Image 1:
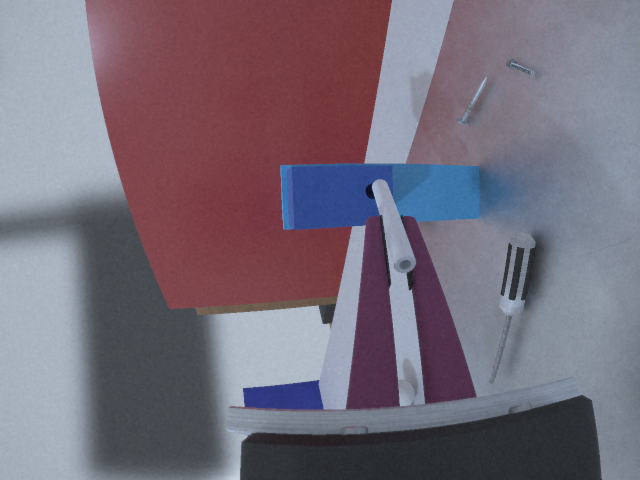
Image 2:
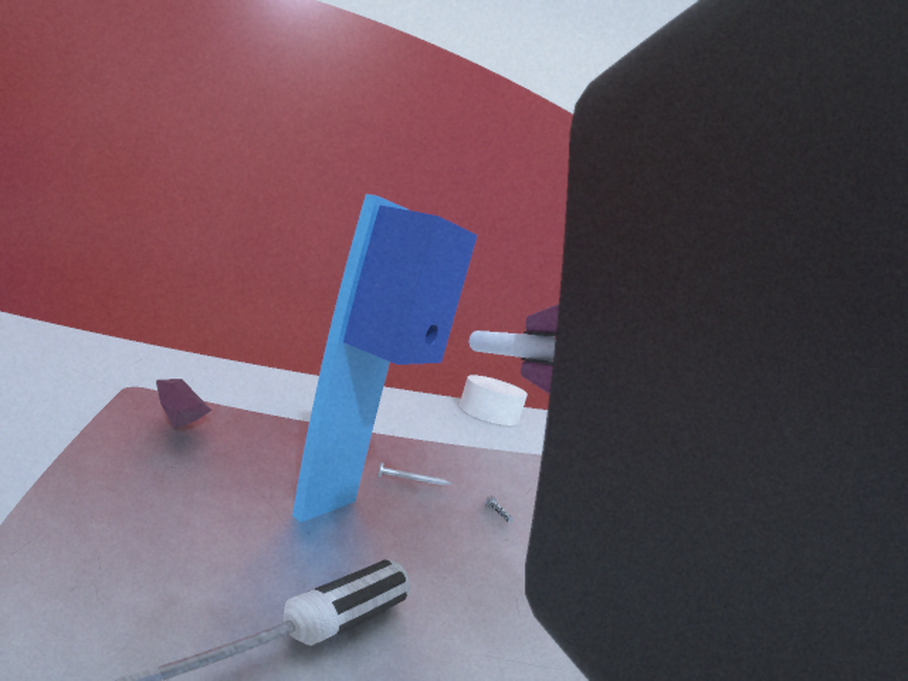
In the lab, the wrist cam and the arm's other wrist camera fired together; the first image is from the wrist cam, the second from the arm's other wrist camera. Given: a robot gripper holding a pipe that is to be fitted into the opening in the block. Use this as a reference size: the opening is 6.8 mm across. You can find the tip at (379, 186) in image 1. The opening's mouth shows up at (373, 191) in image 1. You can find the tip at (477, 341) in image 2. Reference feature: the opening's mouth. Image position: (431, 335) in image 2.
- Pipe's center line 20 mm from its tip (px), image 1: (388, 212)
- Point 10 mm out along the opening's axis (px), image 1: (381, 191)
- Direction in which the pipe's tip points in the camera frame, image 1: [0.00, -0.58, 0.81]
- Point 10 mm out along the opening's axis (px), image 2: (458, 344)
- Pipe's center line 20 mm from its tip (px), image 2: (522, 345)
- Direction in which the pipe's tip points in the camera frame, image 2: [-0.58, -0.06, 0.81]
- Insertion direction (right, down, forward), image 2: [-0.84, -0.30, 0.45]
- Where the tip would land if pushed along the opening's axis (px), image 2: (437, 327)
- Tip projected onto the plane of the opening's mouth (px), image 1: (367, 186)

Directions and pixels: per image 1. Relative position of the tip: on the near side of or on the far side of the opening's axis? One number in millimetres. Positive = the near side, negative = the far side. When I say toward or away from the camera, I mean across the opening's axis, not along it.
3

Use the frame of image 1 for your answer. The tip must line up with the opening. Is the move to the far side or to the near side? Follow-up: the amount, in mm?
3 mm to the far side

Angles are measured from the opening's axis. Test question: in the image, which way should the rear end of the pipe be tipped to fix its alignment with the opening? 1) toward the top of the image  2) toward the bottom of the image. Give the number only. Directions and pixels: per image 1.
1

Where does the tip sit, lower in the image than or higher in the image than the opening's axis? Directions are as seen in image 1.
Higher

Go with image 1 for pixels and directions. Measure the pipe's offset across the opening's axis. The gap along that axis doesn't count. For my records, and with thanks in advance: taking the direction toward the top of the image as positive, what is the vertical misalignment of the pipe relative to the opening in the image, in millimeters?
+2 mm

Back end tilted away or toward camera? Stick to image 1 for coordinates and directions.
toward

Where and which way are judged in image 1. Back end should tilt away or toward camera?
away
